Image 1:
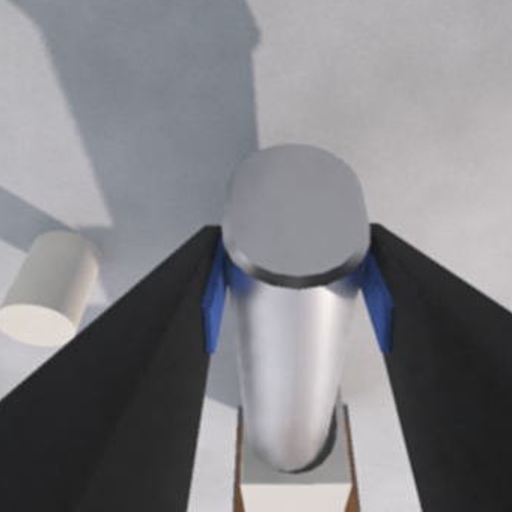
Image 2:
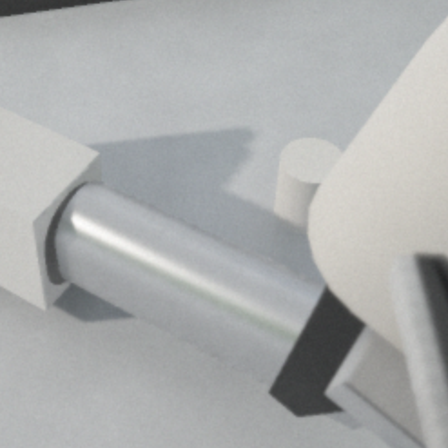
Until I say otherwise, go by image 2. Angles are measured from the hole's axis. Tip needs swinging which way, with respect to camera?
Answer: Toward the camera.
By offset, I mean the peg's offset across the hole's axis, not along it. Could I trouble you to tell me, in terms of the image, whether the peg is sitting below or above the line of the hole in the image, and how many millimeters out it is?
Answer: Above, 2 mm
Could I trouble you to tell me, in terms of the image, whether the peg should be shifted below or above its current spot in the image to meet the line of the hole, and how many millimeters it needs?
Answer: Below, 2 mm
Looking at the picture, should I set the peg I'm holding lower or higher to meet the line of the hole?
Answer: lower
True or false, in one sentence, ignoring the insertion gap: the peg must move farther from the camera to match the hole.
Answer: False, it must not move farther from the camera.
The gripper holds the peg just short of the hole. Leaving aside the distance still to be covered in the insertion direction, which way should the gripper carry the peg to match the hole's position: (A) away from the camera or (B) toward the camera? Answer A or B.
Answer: B
